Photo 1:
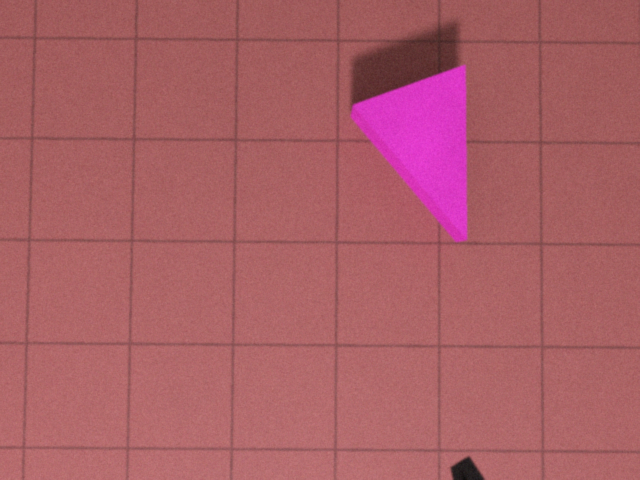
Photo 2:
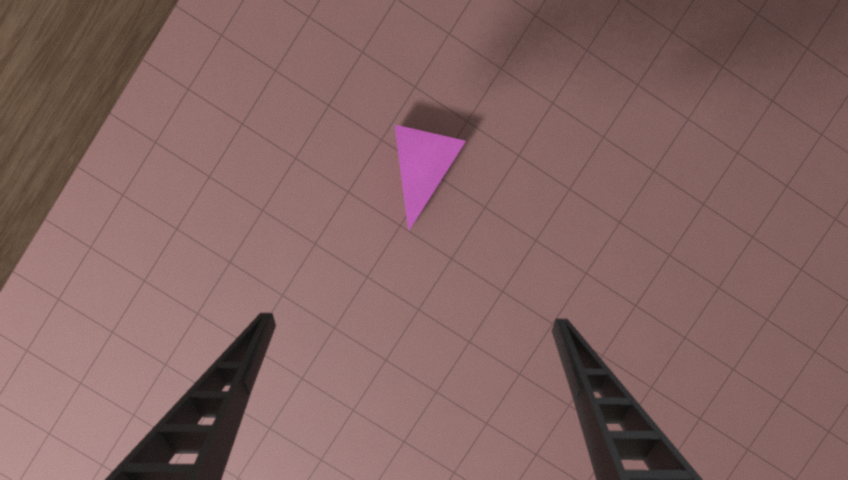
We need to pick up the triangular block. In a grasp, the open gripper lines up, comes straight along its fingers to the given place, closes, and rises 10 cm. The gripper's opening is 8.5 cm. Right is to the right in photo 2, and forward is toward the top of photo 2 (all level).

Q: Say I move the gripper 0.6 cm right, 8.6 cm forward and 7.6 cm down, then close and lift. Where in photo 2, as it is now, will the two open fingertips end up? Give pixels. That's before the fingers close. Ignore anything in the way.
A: [340, 105] and [515, 110]

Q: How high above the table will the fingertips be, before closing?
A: 2.5 cm

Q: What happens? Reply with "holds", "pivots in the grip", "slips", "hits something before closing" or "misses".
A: misses

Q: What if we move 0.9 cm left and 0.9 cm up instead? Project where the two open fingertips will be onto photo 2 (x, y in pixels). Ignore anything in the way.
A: [230, 327] and [532, 333]

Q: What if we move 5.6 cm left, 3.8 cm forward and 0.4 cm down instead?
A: [92, 193] and [369, 200]

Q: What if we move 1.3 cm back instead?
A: [275, 361] and [552, 366]

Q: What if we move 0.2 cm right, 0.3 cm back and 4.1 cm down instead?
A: [314, 300] and [523, 305]

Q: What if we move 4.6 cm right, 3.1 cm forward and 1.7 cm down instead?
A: [424, 216] and [668, 222]

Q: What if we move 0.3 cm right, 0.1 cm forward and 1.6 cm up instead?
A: [264, 330] and [583, 336]

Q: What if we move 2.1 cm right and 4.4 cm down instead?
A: [364, 292] and [568, 297]

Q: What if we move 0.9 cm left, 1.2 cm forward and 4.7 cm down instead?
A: [292, 264] and [495, 268]
